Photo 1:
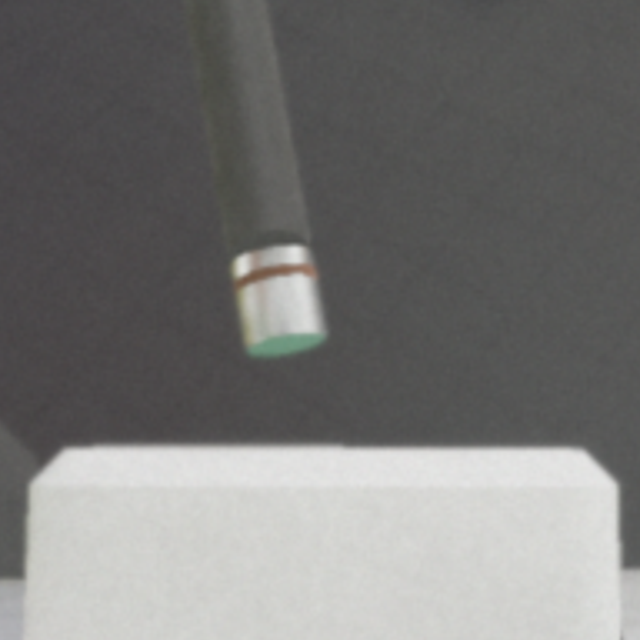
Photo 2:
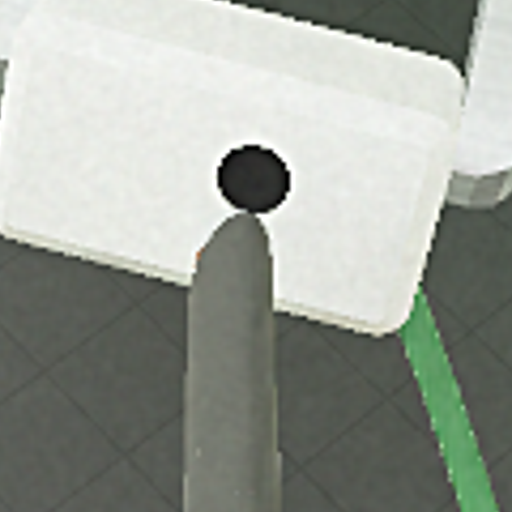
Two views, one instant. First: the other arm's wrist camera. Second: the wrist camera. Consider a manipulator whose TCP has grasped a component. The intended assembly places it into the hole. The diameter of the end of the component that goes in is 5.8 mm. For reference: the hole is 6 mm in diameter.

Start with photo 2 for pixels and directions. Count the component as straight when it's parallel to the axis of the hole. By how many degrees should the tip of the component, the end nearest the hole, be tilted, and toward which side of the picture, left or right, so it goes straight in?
12° to the right
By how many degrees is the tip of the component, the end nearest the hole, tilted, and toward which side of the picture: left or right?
12° to the left
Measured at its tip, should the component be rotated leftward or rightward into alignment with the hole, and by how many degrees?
Rightward, 12°
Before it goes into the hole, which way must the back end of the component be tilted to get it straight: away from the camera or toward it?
The back end must be tilted 9° toward the camera.
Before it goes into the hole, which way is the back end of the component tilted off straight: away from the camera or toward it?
The back end is tilted 9° away from the camera.
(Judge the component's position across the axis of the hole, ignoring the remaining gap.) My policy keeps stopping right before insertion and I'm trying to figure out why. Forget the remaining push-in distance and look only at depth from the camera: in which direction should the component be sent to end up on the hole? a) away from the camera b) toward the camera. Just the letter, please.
b
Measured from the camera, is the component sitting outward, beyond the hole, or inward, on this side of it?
Outward
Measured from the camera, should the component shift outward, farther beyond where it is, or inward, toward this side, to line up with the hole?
Inward
